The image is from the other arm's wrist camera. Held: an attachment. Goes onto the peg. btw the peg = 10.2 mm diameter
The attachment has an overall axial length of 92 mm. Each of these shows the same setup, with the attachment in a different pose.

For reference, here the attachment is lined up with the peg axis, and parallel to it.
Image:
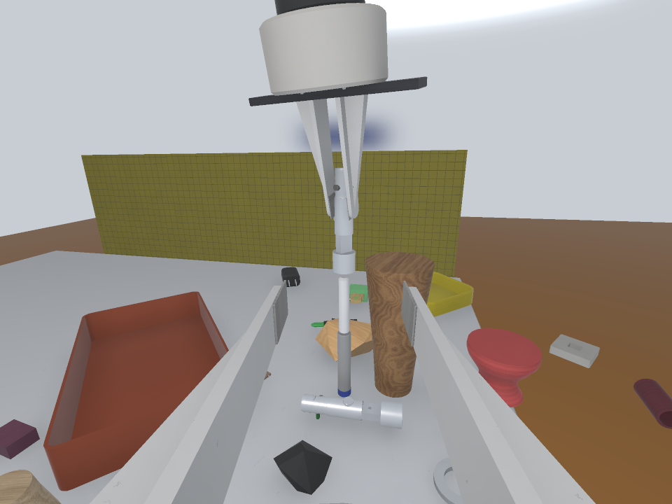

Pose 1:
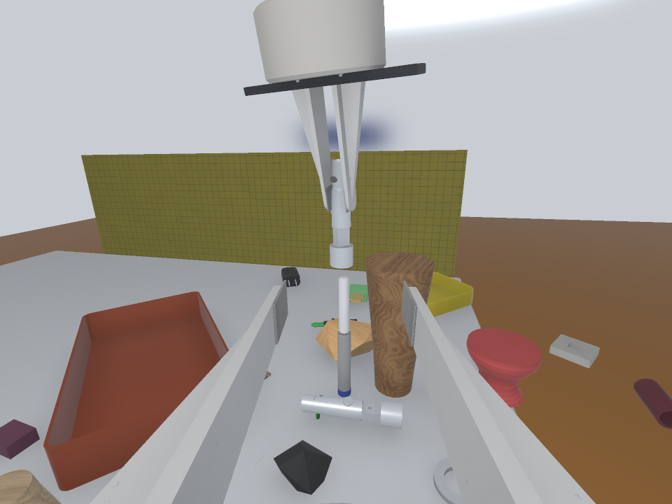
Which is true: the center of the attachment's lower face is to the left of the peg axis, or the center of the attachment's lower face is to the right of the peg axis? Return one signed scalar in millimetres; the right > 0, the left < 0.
-2.3

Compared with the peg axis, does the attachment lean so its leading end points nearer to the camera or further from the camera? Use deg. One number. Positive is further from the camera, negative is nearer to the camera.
0

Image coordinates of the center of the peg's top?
(344, 276)

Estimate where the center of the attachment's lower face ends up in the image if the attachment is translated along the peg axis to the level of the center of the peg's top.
(341, 278)

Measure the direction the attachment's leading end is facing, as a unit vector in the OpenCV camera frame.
[0.01, 0.96, 0.29]

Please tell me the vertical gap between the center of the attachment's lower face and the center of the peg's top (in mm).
13.3

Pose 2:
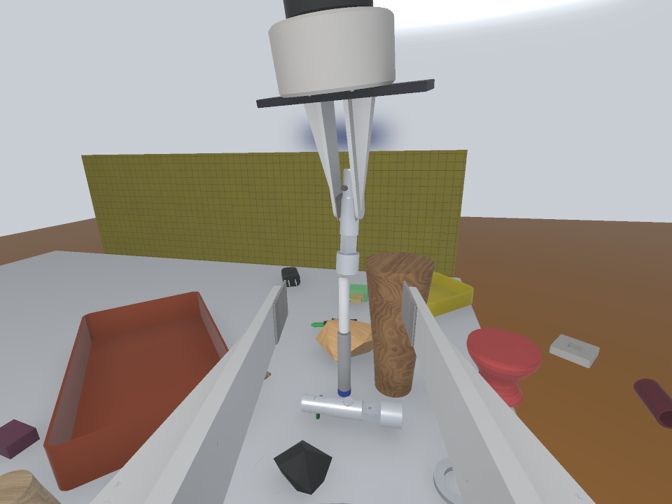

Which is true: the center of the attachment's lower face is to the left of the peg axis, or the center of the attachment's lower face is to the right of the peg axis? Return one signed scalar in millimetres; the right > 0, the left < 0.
+2.8

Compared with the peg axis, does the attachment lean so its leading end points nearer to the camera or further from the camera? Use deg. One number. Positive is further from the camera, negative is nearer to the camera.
-4

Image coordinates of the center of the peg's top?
(344, 276)

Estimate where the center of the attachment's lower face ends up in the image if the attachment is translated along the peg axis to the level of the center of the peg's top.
(347, 277)

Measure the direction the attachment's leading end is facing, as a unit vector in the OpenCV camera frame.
[-0.04, 0.97, 0.23]

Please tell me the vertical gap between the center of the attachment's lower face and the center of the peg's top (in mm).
5.2

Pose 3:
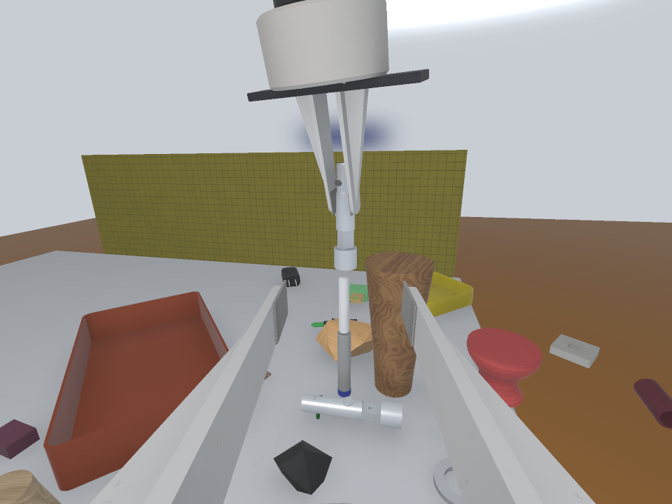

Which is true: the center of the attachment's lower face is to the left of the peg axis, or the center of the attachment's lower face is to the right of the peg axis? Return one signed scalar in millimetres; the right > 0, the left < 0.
+1.4

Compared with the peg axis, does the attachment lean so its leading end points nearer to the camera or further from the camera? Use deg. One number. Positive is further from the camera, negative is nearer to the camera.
0

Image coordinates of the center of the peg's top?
(344, 276)

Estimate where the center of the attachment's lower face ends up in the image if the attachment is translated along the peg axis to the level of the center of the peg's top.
(345, 277)

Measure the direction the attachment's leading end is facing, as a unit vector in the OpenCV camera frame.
[0.01, 0.96, 0.29]

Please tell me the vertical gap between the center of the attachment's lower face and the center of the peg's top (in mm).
10.2

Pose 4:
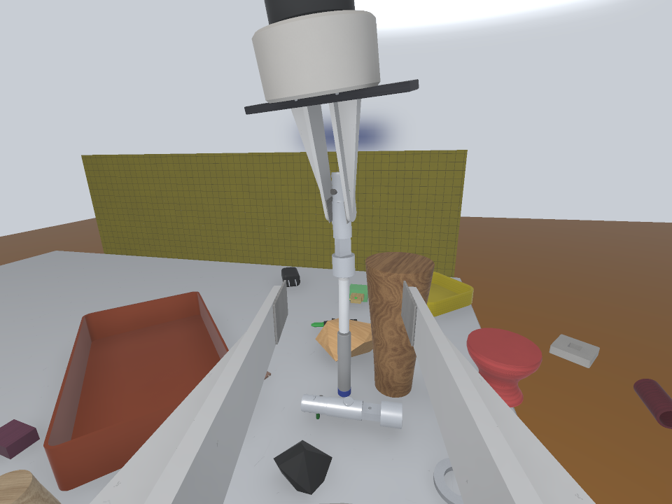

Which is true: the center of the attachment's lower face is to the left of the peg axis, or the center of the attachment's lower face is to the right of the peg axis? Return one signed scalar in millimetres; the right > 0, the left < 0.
0.0

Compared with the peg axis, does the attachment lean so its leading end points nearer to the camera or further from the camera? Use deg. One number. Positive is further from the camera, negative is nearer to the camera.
-1

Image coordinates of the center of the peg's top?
(344, 276)

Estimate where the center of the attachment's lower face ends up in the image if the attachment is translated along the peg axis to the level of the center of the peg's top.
(344, 276)

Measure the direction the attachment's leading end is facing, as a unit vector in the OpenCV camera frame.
[0.04, 0.96, 0.27]

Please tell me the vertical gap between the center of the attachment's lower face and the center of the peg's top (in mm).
2.8

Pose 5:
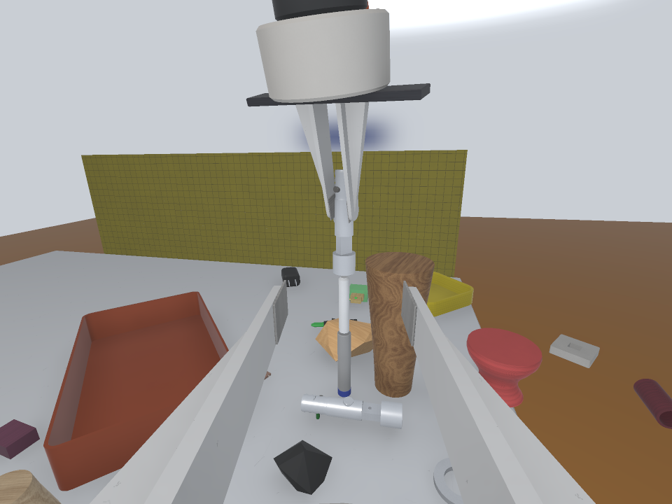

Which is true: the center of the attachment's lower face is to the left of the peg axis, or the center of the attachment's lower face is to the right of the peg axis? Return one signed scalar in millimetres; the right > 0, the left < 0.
+0.1

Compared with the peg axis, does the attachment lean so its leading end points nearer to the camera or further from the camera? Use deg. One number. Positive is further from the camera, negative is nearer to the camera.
0

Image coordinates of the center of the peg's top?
(344, 276)

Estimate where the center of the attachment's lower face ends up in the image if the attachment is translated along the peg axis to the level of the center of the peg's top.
(344, 276)

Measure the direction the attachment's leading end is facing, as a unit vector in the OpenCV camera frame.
[0.01, 0.96, 0.29]

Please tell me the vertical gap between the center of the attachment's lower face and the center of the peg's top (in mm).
4.8

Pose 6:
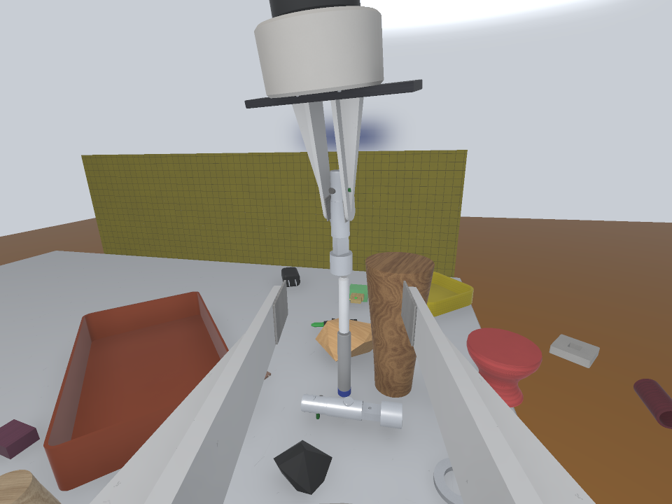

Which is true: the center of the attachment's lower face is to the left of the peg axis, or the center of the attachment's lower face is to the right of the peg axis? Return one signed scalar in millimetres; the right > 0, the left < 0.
-2.5

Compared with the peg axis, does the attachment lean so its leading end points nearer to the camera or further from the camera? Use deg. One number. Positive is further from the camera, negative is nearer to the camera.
+4

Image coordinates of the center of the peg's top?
(344, 276)

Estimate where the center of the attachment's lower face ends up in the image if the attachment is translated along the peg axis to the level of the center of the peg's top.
(341, 275)

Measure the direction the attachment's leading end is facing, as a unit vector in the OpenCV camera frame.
[0.03, 0.93, 0.36]

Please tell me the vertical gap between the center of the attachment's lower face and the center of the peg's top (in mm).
4.5

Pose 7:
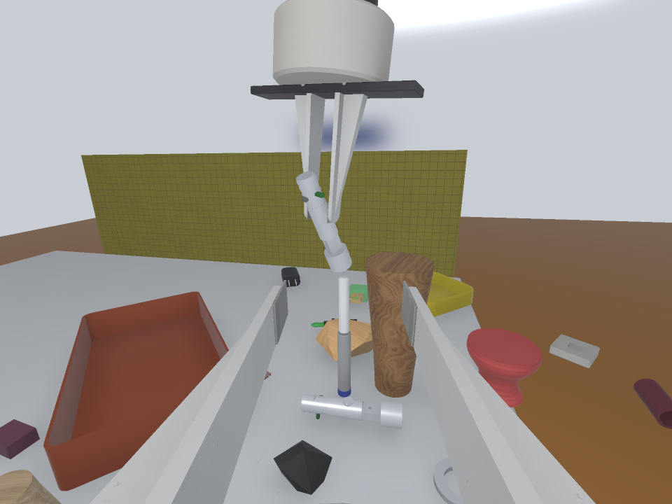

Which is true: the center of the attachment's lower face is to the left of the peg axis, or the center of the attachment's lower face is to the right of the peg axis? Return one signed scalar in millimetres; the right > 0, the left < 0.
-2.5

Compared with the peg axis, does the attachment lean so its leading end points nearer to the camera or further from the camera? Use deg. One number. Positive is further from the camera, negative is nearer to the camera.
+20

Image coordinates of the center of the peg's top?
(344, 276)

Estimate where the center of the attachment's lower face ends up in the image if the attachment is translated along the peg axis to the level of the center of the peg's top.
(341, 276)

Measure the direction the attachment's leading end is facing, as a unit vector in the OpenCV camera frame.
[0.31, 0.76, 0.57]

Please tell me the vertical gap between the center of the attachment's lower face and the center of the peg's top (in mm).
11.4
